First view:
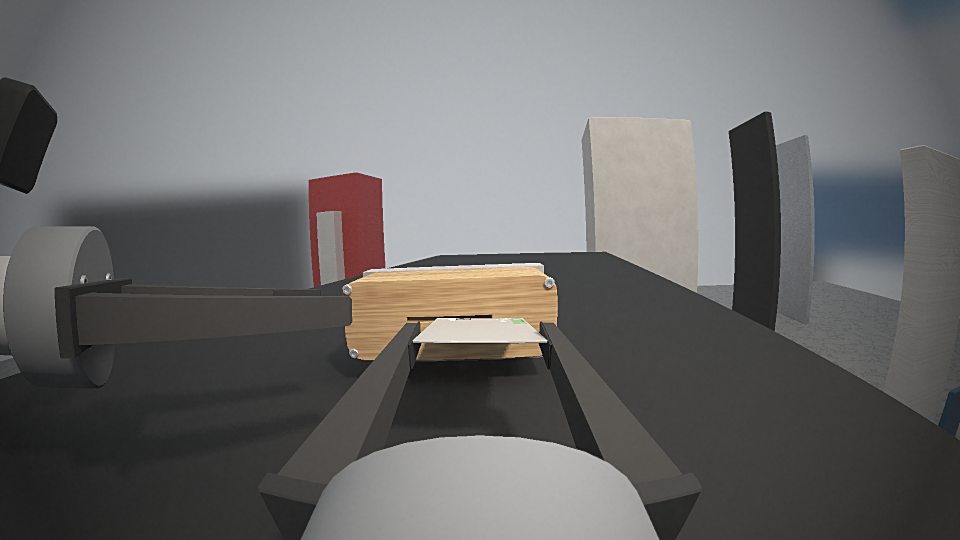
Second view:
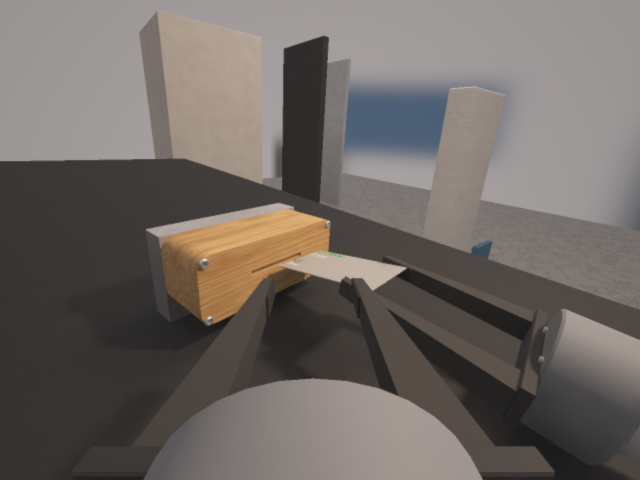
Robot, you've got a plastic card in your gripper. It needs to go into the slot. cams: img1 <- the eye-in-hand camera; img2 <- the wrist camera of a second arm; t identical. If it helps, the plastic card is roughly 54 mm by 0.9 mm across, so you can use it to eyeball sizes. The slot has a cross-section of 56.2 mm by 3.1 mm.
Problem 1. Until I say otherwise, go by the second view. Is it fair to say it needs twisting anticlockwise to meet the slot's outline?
Yes
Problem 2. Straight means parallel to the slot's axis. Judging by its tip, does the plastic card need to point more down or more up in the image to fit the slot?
up
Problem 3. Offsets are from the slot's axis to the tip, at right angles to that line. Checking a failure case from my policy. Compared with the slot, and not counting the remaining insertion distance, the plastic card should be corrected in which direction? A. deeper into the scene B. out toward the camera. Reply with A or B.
B
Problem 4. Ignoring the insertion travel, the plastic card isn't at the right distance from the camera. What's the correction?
Bring it closer to the camera.
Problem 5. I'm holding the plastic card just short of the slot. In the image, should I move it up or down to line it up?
down
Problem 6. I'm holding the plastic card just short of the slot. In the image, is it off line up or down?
up
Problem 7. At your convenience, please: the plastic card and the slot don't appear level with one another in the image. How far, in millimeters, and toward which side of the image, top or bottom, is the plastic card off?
Toward the top, 11.9 mm
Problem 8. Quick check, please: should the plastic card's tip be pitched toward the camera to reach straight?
Yes
